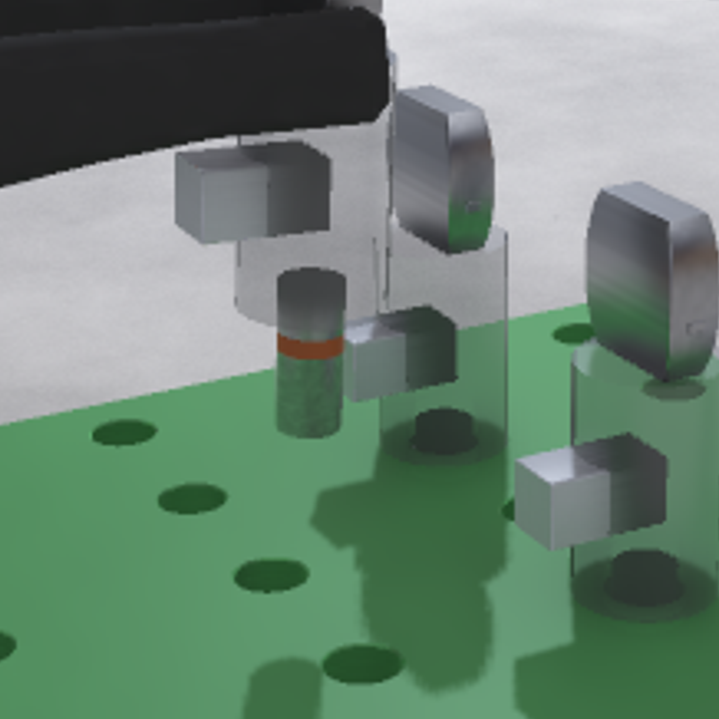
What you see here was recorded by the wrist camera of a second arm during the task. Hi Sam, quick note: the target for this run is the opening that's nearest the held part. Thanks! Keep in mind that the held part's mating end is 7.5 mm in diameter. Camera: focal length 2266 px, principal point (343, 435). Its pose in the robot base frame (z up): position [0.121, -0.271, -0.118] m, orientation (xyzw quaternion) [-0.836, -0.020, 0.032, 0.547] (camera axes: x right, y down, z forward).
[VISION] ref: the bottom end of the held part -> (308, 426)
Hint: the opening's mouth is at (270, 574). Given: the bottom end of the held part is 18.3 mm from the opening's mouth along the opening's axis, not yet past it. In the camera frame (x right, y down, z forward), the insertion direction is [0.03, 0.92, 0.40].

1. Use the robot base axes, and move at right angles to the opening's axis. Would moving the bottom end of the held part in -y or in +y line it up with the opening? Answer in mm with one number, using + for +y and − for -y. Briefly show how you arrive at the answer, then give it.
Move right ≈ -5.0 mm, along [0.99, 0.11, 0.00]
Move away from the camera ≈ 0.2 mm, along [-0.11, 0.99, 0.00]
y: -5.0 × 0.11 + 0.2 × 0.99 = -0.4 mm
=> -0.4
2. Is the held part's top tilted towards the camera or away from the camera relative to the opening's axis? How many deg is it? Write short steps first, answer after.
Lower end at (308, 426)
30 mm back along its center line: (315, 166)
If it were straight, that would be at (297, 167)
The difference has a component of 0.6 px away from the camera
At about 2.73 px/mm, that's 0.6 / 2.73 = 0.2 mm
Its top leans asin(0.2 / 30) = 0° that way
=> 0°
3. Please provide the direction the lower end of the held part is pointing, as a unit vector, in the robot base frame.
[-0.06, -0.01, -1.00]
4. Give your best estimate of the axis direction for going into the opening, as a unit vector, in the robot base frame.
[0.00, 0.00, -1.00]
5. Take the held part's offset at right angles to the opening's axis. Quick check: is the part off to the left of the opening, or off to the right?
It's off to the right.
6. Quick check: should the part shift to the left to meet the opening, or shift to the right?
It should shift to the left.
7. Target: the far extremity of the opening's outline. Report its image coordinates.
(270, 558)
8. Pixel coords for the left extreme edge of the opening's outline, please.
(233, 576)
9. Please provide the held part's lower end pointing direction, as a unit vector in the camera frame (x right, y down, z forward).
[-0.03, 0.92, 0.39]
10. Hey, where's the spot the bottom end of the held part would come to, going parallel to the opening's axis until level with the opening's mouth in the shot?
(314, 573)
